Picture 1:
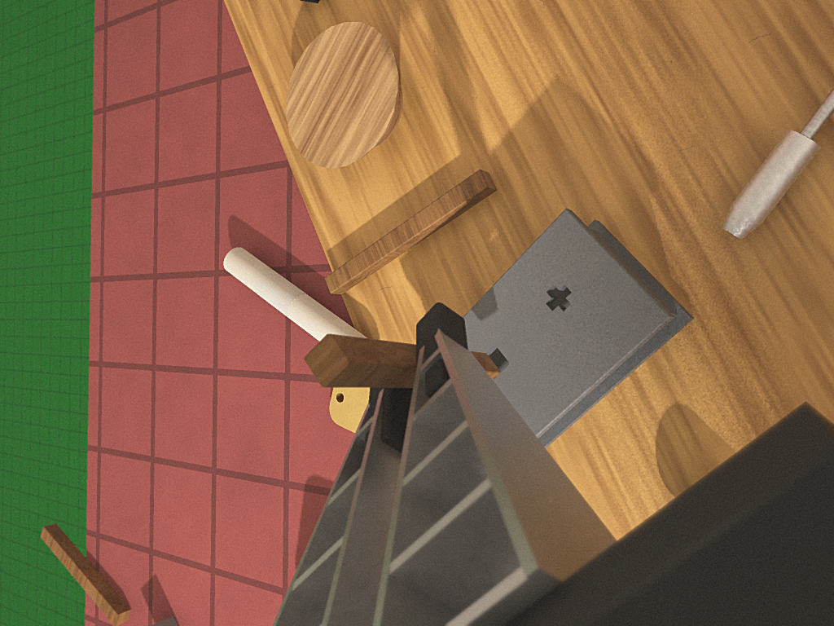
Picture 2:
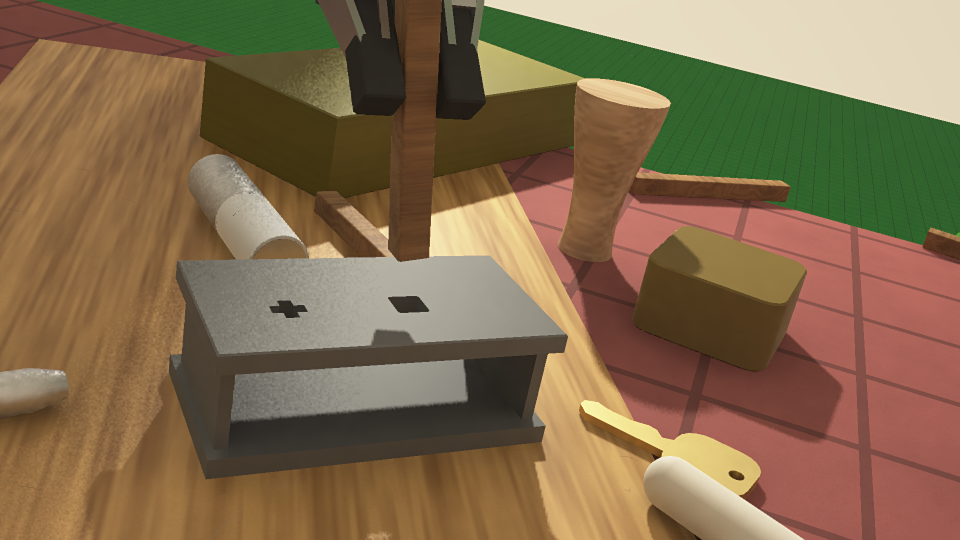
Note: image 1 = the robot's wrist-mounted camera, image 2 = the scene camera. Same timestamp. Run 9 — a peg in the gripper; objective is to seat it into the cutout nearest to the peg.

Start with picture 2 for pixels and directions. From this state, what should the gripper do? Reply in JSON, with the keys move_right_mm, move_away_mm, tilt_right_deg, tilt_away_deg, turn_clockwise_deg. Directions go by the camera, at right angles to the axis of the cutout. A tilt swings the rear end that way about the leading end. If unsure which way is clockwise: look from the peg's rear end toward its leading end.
{"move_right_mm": 2.1, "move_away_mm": -2.6, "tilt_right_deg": 7, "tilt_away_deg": 3, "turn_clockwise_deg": 0}
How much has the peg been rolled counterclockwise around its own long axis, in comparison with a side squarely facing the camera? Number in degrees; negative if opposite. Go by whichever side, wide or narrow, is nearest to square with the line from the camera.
22
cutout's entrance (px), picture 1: [493, 362]
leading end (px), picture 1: [483, 370]
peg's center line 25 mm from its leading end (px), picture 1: [447, 368]
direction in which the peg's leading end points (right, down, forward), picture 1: [0.46, 0.10, 0.88]
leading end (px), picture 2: [408, 252]
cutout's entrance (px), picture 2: [408, 304]
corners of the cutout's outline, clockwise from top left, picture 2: [386, 296], [418, 295], [430, 311], [398, 313]
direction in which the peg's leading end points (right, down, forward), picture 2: [-0.07, 0.89, 0.45]
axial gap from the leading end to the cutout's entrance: 11.8 mm
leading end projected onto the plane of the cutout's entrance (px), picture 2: [400, 298]
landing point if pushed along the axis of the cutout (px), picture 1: [501, 368]
